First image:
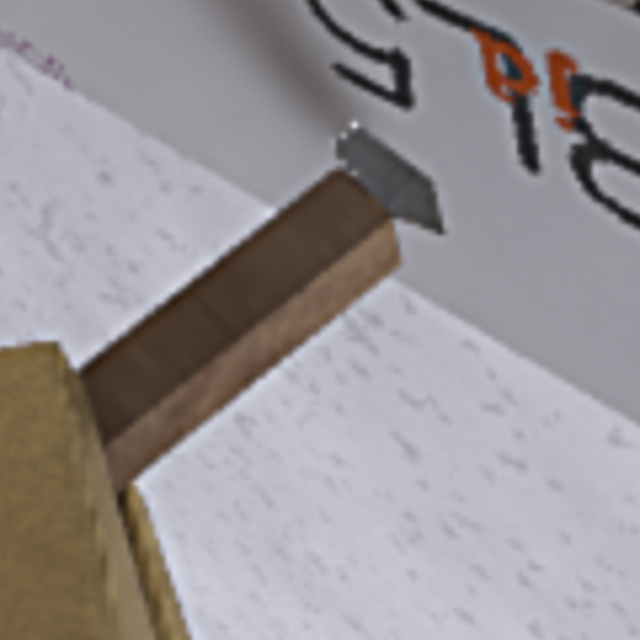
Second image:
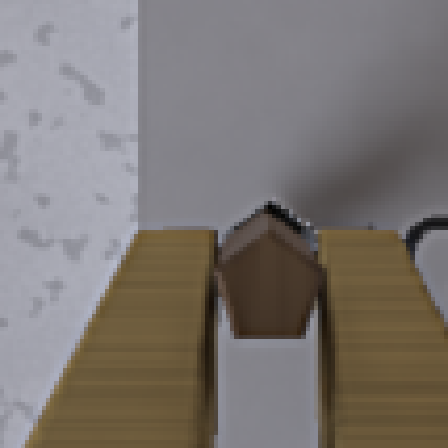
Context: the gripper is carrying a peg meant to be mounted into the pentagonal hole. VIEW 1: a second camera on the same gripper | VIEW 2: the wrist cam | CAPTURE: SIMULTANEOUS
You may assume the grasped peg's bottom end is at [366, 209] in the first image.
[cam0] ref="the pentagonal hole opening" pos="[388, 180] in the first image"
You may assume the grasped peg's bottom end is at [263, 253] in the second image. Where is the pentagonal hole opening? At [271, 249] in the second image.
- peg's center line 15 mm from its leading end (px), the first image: [161, 371]
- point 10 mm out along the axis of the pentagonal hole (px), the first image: [273, 302]
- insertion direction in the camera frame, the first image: [0.69, -0.65, 0.31]
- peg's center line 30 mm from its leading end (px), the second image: [268, 284]
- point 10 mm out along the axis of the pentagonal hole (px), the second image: [272, 278]
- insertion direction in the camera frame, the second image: [0.00, -0.02, 1.00]
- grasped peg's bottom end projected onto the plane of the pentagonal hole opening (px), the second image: [263, 248]
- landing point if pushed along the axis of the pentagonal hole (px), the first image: [388, 186]
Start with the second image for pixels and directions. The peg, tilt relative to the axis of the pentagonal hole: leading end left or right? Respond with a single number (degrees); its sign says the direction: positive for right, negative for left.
0
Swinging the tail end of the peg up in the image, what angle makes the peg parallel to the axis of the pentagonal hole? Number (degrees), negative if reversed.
-9
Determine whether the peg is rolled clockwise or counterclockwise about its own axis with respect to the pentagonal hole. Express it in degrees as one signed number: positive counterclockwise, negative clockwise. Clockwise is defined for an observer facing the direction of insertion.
0
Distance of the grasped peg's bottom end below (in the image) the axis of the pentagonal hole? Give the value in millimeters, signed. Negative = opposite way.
-0.2
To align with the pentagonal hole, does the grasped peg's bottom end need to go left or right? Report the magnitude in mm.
right, 0.7 mm
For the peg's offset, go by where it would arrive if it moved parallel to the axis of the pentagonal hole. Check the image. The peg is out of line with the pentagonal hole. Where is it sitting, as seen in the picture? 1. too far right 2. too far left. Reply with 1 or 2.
2
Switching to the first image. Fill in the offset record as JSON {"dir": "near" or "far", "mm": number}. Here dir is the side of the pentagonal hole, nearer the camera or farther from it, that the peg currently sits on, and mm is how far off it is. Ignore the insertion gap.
{"dir": "far", "mm": 0.7}
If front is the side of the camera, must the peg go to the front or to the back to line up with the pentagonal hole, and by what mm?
To the front, 0.7 mm.
